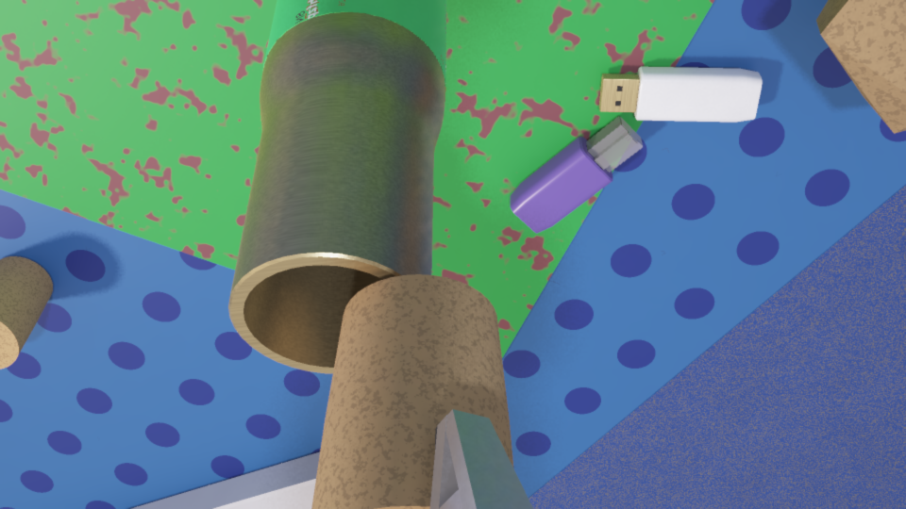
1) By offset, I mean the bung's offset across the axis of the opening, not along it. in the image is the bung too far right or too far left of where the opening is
too far right
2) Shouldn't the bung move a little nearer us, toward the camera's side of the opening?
No
